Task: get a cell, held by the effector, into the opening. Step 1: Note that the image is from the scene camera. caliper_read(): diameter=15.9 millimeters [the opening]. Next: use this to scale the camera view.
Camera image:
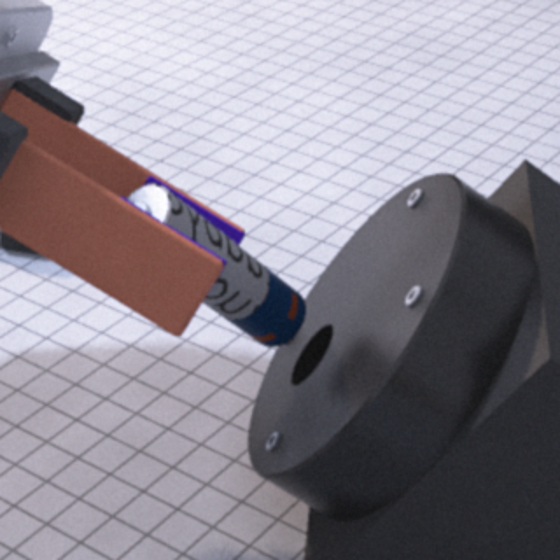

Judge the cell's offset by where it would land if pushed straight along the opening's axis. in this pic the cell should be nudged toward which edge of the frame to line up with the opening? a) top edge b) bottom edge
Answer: b

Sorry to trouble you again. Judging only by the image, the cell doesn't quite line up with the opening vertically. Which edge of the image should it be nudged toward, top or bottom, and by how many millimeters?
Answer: Bottom, 2.9 mm

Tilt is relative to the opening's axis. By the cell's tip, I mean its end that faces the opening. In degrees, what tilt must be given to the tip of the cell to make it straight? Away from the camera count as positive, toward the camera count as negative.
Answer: -31°

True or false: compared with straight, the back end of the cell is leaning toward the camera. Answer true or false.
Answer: true

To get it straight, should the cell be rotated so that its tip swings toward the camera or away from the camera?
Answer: Toward the camera

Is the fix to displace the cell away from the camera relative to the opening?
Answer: No

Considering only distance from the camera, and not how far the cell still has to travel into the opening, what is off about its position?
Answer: It is too far from the camera
